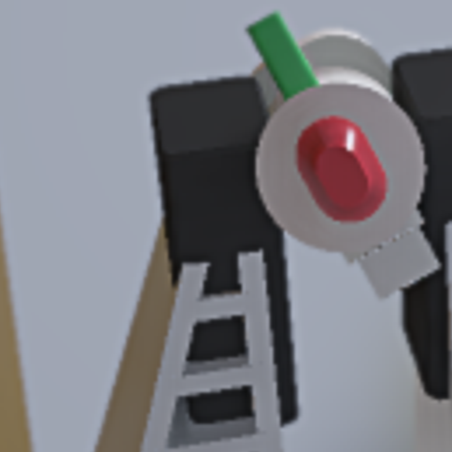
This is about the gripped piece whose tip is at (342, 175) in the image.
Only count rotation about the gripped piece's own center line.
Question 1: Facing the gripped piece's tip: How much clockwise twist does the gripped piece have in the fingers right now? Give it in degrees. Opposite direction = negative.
-22
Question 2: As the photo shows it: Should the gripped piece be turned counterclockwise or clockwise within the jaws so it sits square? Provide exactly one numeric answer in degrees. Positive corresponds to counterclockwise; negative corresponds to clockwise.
-22
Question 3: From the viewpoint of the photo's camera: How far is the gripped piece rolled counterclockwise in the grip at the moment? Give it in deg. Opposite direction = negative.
22
